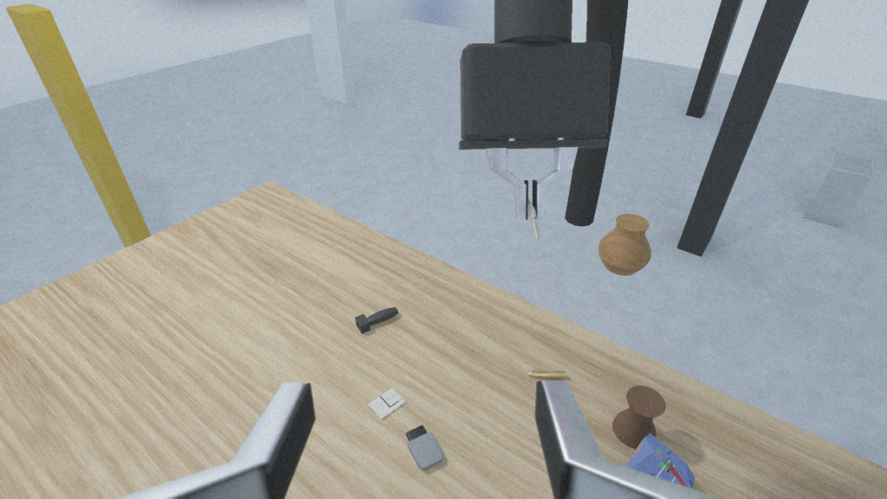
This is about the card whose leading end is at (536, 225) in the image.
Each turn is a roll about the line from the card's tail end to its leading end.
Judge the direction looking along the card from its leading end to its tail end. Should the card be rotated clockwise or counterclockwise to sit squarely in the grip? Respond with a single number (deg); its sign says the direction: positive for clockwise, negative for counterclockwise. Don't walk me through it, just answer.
14
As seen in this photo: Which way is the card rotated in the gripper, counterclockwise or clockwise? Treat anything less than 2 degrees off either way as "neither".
counterclockwise
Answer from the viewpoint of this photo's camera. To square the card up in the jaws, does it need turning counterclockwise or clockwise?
clockwise
